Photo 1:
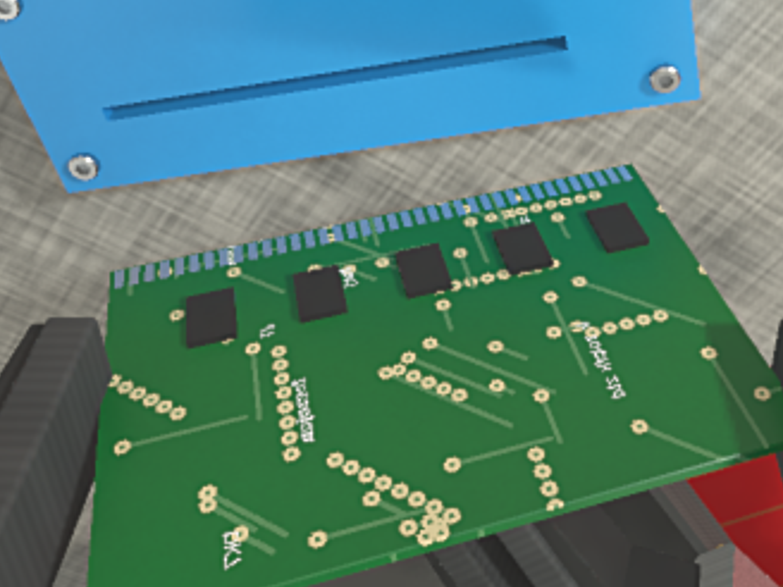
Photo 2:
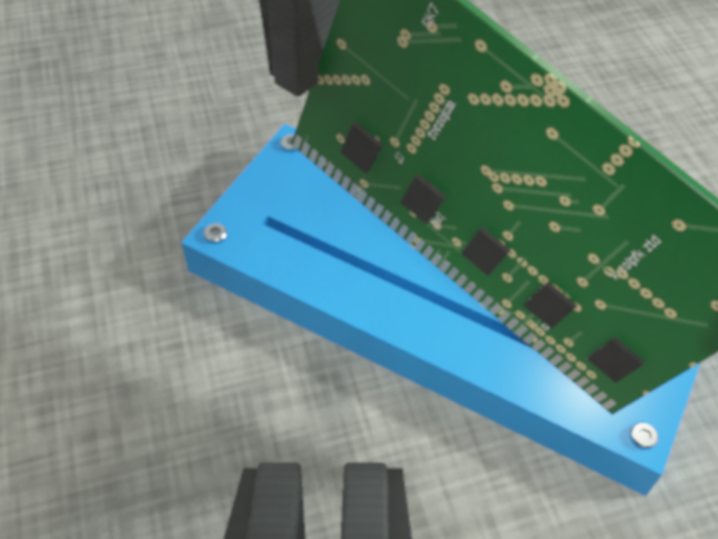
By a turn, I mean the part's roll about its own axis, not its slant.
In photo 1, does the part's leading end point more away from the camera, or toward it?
away
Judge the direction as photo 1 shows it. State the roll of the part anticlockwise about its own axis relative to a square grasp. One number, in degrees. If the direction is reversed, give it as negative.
2
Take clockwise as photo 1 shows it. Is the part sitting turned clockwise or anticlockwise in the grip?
anticlockwise
